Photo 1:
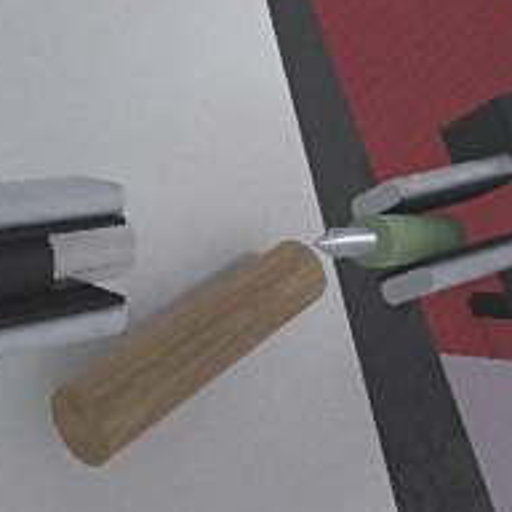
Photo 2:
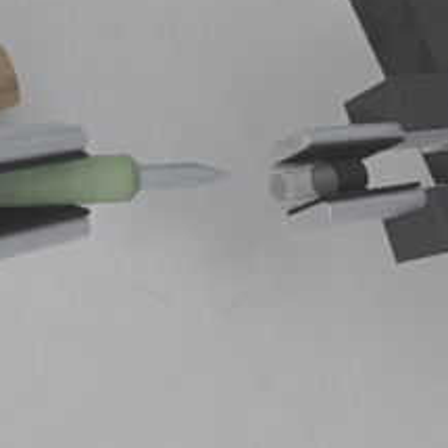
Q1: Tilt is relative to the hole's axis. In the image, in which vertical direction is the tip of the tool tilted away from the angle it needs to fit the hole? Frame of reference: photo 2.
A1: Down

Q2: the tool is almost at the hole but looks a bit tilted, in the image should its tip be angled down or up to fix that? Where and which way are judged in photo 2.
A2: its tip should be angled up.

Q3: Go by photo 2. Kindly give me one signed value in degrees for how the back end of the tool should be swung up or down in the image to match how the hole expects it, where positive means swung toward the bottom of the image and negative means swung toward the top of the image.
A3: +6°

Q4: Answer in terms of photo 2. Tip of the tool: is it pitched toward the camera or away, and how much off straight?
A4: Toward, 18°

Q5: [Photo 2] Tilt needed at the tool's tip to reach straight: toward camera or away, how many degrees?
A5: Away, 18°

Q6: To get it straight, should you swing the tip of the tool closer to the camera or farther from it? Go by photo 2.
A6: farther

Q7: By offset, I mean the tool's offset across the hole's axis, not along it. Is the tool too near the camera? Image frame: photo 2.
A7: Yes

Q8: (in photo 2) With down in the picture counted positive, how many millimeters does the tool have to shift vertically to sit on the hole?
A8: 4 mm

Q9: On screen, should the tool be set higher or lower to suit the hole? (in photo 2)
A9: lower
